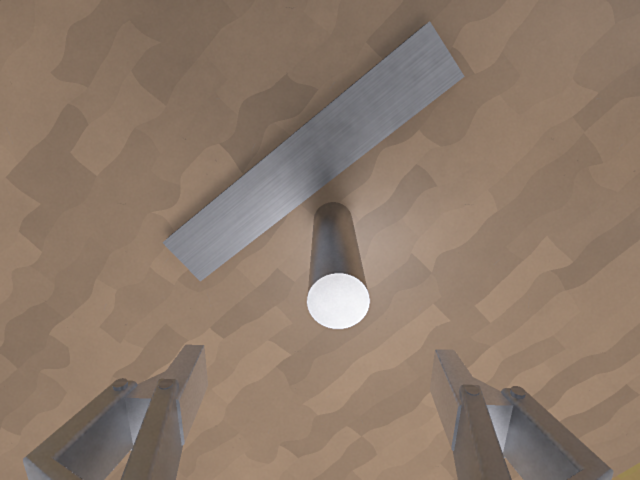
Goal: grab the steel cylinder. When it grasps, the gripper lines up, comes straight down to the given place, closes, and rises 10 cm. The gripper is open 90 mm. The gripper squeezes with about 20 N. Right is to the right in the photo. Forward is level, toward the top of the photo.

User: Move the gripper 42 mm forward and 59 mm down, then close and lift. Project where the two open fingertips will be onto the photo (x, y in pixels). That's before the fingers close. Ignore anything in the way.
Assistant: [229, 221] and [410, 224]

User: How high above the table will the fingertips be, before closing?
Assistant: 74 mm

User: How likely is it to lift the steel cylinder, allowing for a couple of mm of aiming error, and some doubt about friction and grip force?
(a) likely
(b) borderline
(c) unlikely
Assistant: c
